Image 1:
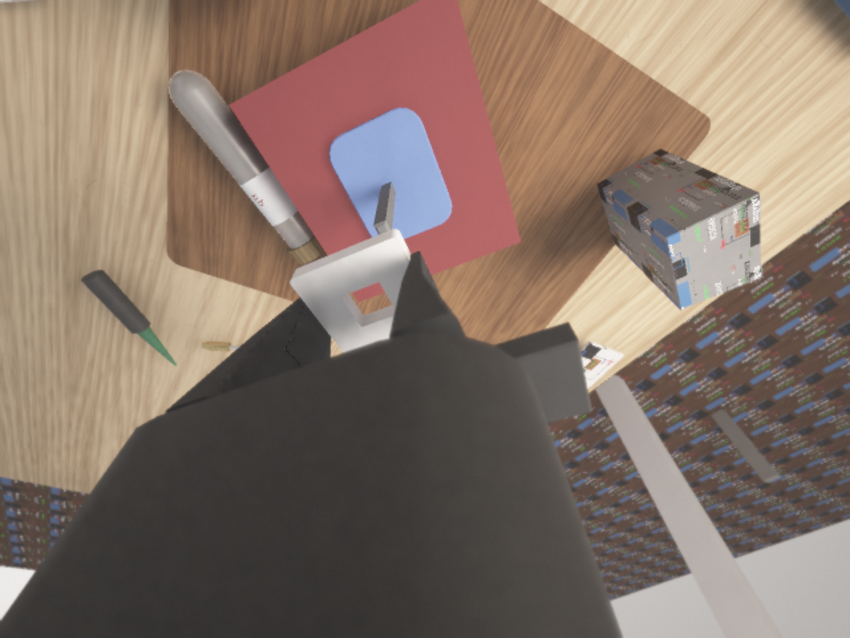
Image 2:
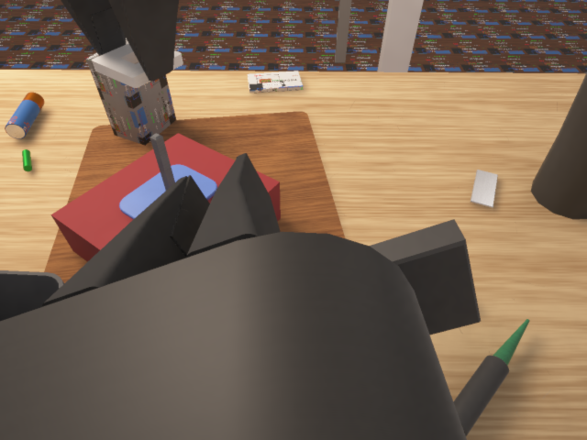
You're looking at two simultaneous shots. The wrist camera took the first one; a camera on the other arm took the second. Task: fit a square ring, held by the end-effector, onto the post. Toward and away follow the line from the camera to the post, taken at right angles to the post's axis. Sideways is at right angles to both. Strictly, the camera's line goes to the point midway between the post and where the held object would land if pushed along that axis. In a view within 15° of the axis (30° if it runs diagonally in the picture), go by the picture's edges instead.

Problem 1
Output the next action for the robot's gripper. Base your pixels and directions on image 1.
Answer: It's lined up and straight, so slide it straight on.

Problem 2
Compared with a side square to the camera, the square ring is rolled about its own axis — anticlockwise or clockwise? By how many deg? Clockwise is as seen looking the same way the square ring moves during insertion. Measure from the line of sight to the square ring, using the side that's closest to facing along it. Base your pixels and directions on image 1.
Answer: Anticlockwise, 35°
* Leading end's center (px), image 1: (371, 294)
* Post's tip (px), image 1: (382, 229)
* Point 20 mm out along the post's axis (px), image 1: (379, 249)
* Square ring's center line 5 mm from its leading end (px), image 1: (370, 302)
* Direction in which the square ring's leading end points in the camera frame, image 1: [-0.04, -0.62, 0.78]
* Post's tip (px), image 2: (155, 135)
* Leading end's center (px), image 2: (140, 67)
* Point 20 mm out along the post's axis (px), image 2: (148, 110)
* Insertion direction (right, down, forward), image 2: [-0.01, 0.69, 0.73]
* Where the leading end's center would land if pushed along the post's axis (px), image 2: (158, 135)
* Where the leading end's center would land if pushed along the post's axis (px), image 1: (380, 233)
